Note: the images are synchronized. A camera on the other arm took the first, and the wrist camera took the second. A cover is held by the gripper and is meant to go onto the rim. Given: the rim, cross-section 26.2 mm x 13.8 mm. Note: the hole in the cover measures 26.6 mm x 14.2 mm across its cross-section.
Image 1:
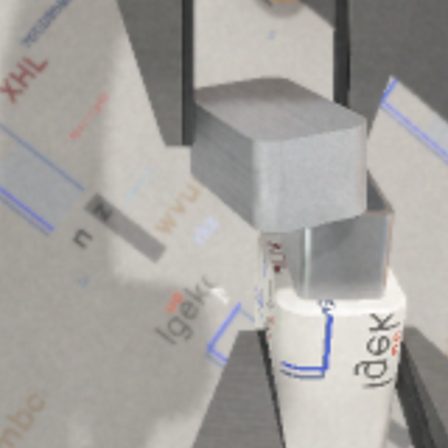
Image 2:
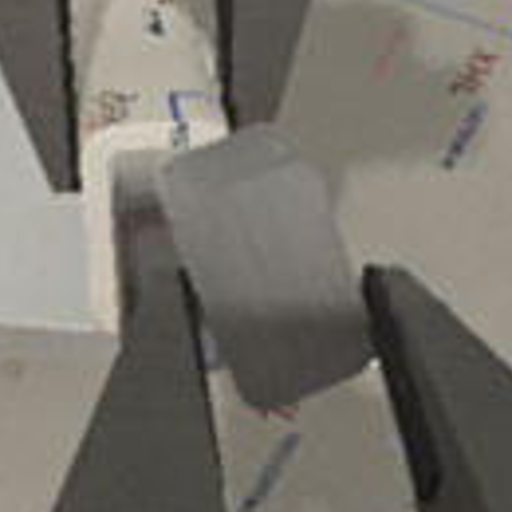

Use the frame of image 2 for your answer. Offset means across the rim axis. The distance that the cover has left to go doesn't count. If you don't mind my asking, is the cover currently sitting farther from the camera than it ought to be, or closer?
closer
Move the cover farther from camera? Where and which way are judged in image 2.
Yes
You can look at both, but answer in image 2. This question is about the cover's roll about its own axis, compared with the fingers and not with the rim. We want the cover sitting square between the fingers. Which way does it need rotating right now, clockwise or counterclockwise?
It needs rotating clockwise, by 23°.
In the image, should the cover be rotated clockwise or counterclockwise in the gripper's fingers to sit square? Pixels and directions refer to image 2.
clockwise
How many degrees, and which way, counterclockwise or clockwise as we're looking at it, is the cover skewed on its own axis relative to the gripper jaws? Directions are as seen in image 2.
23 degrees counterclockwise
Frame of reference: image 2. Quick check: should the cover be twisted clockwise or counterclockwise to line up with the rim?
clockwise
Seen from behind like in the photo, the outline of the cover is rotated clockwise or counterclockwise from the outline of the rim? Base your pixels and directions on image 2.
counterclockwise
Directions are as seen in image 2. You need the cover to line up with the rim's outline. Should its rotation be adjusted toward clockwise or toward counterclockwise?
It should be adjusted toward clockwise.
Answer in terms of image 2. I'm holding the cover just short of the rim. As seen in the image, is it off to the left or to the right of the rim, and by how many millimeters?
To the right, 11.3 mm
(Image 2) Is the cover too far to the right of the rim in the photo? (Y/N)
Y
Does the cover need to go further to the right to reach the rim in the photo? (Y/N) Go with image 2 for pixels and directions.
N
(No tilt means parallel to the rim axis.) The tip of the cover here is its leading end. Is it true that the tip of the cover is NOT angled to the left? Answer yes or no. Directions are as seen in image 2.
no
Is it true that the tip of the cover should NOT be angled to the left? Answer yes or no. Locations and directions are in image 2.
yes
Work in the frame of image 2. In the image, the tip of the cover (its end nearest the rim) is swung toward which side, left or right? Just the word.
left
